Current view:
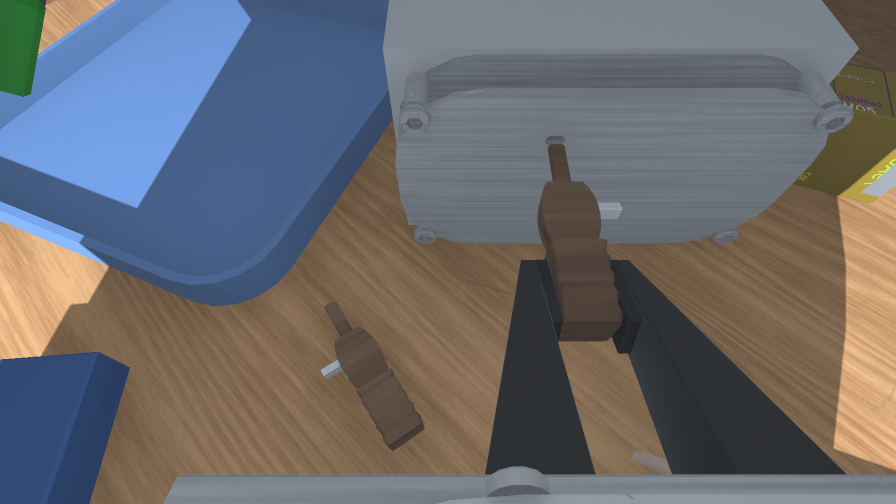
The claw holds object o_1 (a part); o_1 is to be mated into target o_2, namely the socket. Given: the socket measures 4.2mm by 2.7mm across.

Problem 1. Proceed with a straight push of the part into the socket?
Yes. It's lined up and straight, so slide it straight in.
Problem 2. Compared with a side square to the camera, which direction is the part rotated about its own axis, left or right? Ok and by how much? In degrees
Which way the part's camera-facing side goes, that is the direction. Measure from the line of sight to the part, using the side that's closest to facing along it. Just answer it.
Right, 18°
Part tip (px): (556, 147)
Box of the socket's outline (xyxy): [545, 136, 564, 145]
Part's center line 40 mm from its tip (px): (585, 324)
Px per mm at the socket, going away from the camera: 3.3
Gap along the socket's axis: 1.9 mm
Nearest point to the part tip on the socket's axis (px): (556, 147)
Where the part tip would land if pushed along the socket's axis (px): (555, 141)
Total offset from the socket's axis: 0.0 mm
